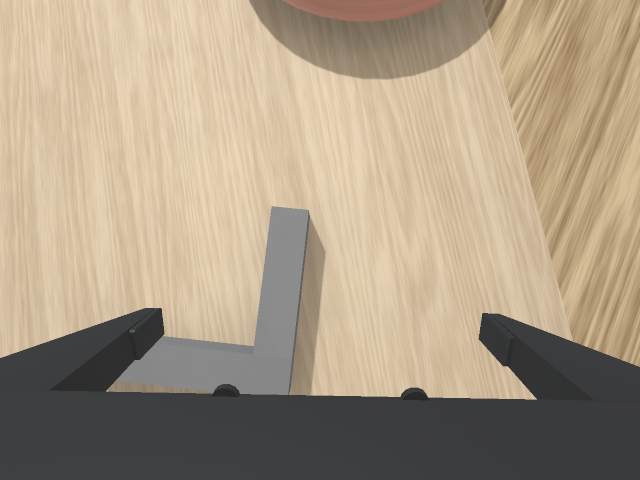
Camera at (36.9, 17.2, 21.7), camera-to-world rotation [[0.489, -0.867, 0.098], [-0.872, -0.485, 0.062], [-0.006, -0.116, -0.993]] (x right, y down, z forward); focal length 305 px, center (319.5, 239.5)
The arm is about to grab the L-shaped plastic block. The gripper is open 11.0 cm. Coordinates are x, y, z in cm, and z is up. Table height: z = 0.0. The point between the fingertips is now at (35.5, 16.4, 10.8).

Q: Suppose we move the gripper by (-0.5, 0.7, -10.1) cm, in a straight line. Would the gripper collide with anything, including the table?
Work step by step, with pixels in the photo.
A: Path of the gripper's tip: (321, 323) to (308, 301)
Height above the table: 10.8 cm to 0.7 cm
Nothing is in the way.
Answer: No

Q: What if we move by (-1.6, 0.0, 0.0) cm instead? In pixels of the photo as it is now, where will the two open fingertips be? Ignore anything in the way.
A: (137, 363) and (459, 368)

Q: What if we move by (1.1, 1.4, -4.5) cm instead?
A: (198, 274) and (418, 277)
